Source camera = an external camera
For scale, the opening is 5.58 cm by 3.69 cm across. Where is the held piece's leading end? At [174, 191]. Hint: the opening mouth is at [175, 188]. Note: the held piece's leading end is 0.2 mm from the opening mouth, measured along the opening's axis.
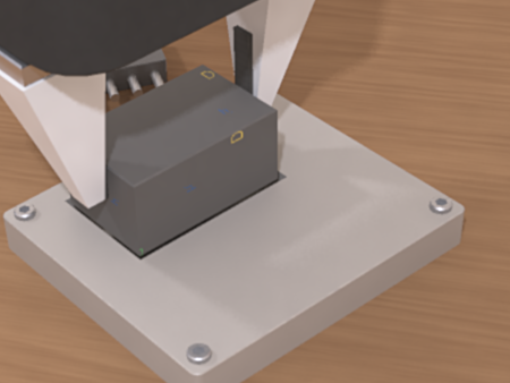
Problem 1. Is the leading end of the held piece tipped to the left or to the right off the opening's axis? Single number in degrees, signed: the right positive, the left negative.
0

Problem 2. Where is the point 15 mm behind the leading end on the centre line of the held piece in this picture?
[171, 150]

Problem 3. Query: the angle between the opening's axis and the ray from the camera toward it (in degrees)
52

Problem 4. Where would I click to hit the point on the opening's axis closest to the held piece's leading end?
[175, 188]

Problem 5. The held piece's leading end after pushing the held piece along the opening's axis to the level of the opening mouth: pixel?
[174, 192]
